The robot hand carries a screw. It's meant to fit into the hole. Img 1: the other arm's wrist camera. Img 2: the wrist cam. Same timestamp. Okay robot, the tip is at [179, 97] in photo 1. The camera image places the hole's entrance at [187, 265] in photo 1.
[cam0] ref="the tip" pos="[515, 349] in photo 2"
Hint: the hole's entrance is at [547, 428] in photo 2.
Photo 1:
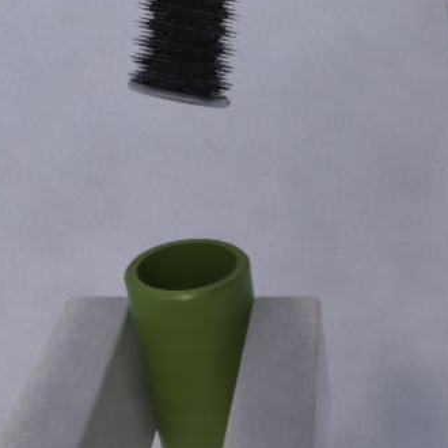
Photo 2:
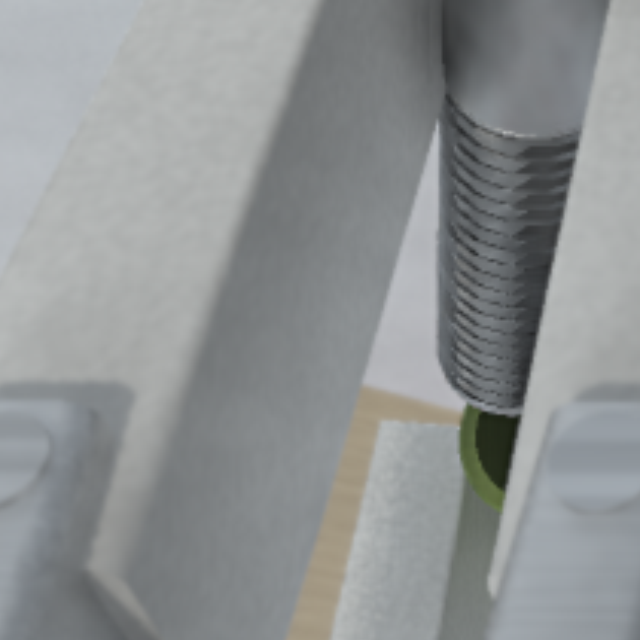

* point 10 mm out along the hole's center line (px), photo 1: [174, 192]
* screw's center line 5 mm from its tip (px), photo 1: [184, 53]
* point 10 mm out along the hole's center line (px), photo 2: [520, 404]
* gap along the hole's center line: 21 mm
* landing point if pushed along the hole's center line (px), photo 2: [572, 405]
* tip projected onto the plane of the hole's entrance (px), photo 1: [204, 257]
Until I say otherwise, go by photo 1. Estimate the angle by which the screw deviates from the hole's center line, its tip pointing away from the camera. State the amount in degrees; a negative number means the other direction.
-13
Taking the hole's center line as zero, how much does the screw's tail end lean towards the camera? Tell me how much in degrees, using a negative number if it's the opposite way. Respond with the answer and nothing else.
-13
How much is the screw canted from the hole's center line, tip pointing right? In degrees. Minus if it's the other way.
-16
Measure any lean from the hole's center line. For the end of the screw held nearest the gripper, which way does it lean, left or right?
right
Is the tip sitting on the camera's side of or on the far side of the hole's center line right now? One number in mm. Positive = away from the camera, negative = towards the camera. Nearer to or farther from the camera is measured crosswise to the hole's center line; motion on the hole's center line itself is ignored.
+2
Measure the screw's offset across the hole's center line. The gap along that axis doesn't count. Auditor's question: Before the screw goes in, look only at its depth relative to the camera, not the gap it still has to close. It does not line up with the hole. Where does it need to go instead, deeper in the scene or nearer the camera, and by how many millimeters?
Nearer the camera, 2 mm
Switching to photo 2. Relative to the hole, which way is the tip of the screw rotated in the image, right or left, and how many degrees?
Left, 13 degrees
